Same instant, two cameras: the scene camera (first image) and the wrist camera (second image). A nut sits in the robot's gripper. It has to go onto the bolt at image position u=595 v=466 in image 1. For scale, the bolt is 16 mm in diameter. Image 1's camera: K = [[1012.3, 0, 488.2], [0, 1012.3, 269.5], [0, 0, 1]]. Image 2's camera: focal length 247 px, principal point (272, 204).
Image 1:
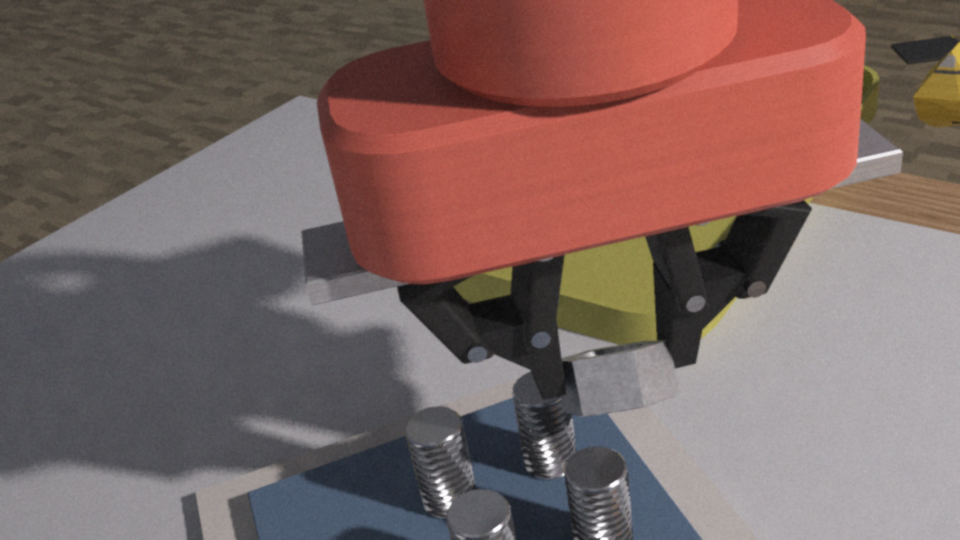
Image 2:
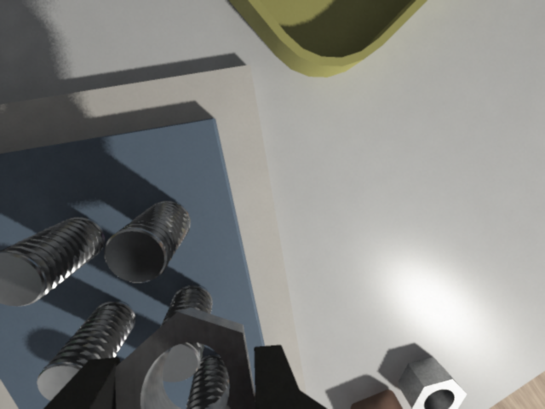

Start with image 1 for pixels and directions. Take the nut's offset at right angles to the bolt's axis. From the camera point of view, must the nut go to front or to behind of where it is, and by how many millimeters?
To front, 10 mm
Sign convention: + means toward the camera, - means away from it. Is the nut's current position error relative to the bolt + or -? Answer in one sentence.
The error is -.
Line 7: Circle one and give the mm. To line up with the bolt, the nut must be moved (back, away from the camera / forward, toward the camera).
Forward, toward the camera, 10 mm
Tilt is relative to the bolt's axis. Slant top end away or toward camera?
toward
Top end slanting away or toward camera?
away
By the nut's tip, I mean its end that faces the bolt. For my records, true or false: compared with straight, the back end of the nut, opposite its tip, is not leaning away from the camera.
False
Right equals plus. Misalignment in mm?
8 mm
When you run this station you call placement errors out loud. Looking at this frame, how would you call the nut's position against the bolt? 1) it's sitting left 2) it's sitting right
2
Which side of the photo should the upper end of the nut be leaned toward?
The right.
